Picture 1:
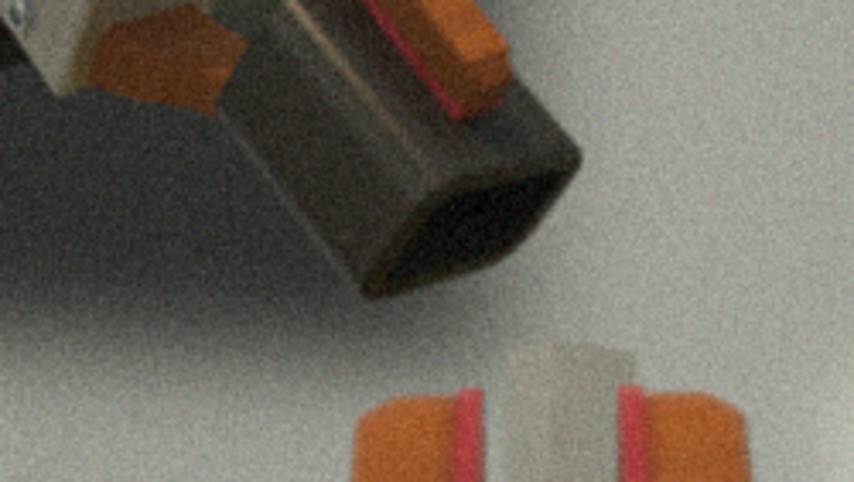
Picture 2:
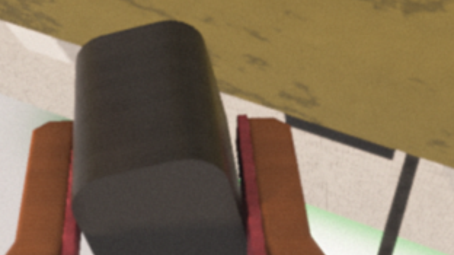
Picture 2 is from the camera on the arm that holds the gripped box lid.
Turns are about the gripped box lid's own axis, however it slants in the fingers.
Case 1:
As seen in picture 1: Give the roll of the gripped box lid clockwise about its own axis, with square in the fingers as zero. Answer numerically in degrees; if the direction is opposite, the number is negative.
+14
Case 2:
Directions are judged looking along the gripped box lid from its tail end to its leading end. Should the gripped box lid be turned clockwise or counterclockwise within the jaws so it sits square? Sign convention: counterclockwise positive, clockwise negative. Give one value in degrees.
-14
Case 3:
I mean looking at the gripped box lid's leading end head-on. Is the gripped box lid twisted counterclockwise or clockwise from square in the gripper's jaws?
Clockwise
